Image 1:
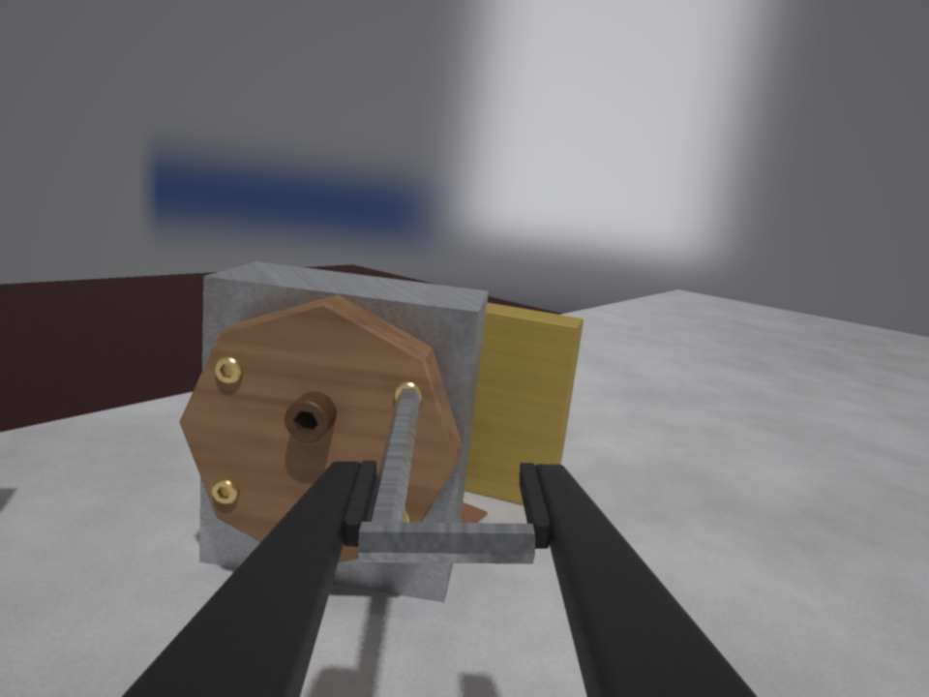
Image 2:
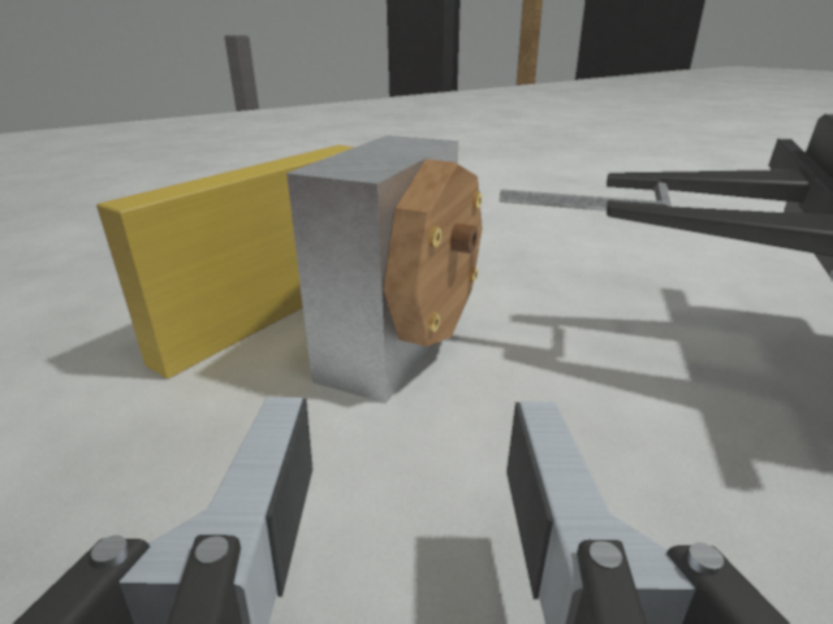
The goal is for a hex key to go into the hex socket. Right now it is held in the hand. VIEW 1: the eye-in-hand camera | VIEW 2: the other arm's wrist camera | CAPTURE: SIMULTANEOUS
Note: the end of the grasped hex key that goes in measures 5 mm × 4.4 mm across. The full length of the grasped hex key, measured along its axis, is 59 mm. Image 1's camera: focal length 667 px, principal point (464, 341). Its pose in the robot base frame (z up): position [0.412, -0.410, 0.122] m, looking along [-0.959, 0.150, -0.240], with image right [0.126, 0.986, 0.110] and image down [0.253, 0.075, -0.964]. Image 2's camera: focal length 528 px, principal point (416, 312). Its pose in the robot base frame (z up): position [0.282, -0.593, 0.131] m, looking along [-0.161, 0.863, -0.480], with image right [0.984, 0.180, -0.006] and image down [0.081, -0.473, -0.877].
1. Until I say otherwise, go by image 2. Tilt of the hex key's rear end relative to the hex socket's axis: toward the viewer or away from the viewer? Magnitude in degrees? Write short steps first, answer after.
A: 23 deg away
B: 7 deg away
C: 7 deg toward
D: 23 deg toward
If it were straight, the hex key would be seen about 76° from end-on
It's seen about 83° from end-on
Its rear end leans 83 - 76 = 7° away from the viewer, so its tip points toward the viewer
So: B
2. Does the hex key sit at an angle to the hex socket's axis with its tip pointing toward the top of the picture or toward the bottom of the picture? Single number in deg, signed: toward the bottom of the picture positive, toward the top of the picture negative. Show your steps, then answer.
Tip at (499, 195)
30 mm back along its center line: (584, 202)
If it were straight, that would be at (583, 205)
The difference has a component of 3.4 px toward the top of the picture
At about 2.93 px/mm, that's 3.4 / 2.93 = 1.2 mm
Its rear end leans asin(1.2 / 30) = 2° that way, so its tip points toward the bottom of the picture
So: 2
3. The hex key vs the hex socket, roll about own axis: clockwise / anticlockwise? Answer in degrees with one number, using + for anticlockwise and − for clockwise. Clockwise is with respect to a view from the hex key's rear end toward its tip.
5
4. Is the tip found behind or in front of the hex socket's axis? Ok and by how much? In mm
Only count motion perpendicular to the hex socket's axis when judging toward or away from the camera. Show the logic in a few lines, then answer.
Image 2: tip at (499, 195), hex socket at (474, 240)
Image 1: tip at (408, 398), hex socket at (305, 422)
Let g be the gap along the axis, d the offset away from image 2's camera, and s the offset downward in image 2
s ≈ -16.5 mm
In image 2 it looks 6.7 mm out along the axis: 0.96 g + 0.28 d + 0.01 s = 6.7
In image 1 it looks 12.0 mm across the axis (right is positive): 0.95 d + 0.32 s = 12.0
Solving: g = 1.8 mm, d = 18.2 mm
So: 18.2 mm behind
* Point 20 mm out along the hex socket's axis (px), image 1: (270, 458)
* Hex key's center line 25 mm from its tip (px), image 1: (399, 445)
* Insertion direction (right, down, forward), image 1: [0.11, -0.23, 0.97]
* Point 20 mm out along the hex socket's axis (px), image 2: (531, 248)
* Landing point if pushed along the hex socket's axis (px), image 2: (494, 195)
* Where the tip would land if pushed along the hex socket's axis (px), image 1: (410, 395)
